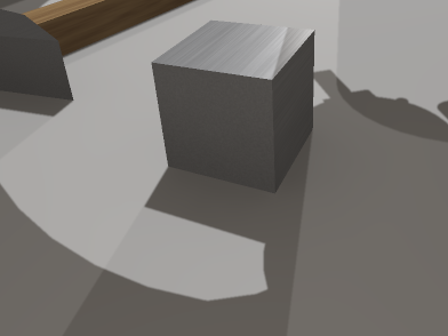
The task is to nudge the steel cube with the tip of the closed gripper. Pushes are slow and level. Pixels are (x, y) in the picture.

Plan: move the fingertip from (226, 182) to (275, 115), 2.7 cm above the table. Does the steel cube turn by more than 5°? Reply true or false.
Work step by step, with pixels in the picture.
In the picture, it goes mostly up.
The center of mass is at (240, 99). Projected to the push's height, it's at (239, 85).
The push's line passes right of the center of mass.
Pushing up, right of the center of mass, turns it counterclockwise.
Answer: true
